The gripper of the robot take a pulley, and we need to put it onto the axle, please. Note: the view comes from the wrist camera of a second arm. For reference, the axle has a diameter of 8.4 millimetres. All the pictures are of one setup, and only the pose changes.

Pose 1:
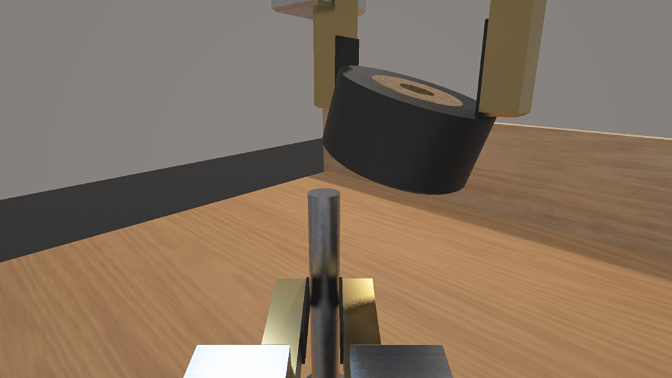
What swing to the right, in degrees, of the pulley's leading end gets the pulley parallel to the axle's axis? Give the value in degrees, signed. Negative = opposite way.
15
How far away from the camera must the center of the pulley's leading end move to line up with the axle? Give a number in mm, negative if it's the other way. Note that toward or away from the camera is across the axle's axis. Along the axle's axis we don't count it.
-9
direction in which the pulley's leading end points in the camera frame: [-0.24, 0.86, 0.45]

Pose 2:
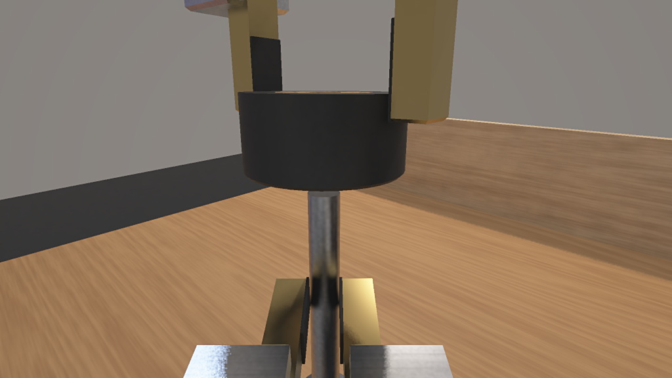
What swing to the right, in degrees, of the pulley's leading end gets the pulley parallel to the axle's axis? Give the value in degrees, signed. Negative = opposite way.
0
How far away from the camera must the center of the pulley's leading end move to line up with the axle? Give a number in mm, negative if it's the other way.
0
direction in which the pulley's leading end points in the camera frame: [0.00, 0.96, 0.28]

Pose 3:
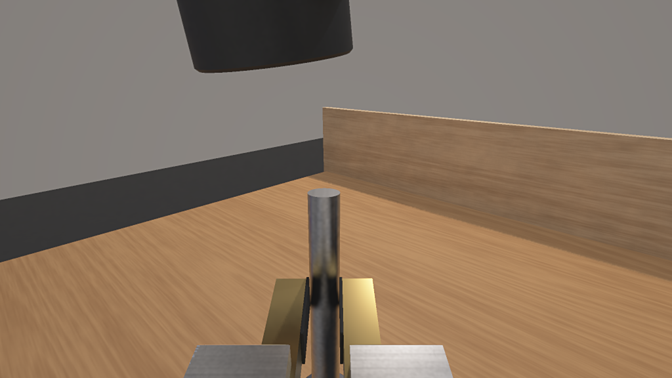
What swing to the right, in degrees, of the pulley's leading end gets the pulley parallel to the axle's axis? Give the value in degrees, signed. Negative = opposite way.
-7
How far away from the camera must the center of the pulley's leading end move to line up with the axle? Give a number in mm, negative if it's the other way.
-11
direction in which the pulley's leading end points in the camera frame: [0.11, 0.90, 0.42]
